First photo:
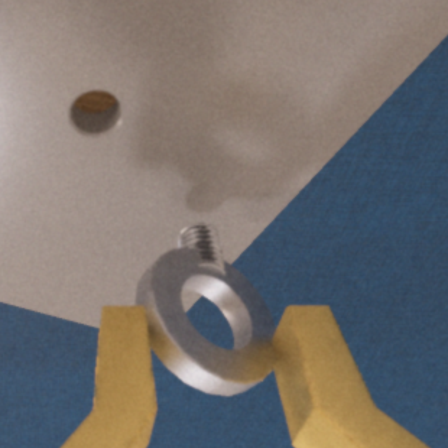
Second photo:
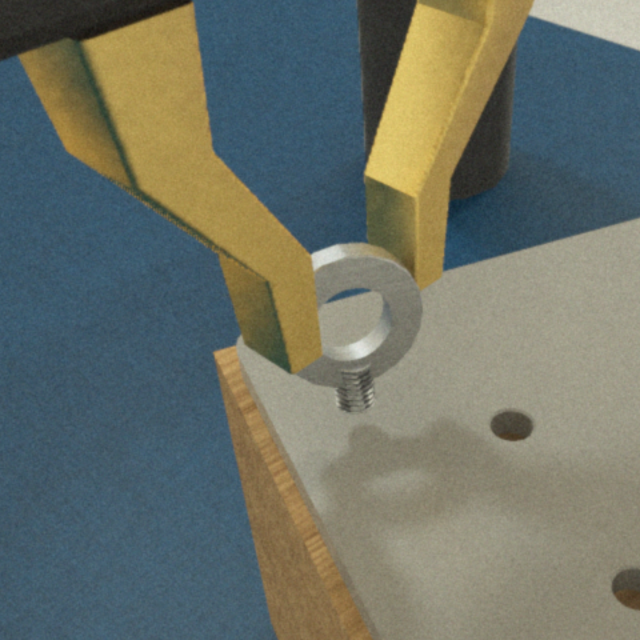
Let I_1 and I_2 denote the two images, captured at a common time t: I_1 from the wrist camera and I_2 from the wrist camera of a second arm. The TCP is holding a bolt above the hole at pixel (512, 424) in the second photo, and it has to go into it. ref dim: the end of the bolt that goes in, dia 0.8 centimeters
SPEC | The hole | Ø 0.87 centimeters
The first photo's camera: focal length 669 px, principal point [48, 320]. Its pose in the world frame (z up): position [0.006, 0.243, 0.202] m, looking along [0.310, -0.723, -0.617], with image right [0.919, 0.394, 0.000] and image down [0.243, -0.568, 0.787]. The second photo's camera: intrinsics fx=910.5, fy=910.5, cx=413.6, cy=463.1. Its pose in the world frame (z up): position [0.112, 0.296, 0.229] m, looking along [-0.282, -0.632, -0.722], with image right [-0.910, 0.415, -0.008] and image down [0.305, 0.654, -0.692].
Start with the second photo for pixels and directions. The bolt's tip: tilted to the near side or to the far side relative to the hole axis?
Near side
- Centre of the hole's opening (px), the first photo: [96, 114]
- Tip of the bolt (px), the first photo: [198, 235]
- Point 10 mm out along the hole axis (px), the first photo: [98, 151]
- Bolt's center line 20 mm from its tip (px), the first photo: [209, 321]
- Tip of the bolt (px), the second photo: [355, 402]
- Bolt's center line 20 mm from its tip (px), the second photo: [348, 315]
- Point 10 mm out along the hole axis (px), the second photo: [515, 386]
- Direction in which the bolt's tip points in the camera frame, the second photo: [0.02, 0.74, 0.68]
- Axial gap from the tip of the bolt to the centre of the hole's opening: 6.0 mm
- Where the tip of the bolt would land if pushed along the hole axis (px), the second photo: [357, 424]
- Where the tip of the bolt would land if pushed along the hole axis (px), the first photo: [194, 214]
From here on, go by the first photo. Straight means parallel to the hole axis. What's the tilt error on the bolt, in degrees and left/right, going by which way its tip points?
3° right
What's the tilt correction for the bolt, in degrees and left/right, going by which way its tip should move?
3° left
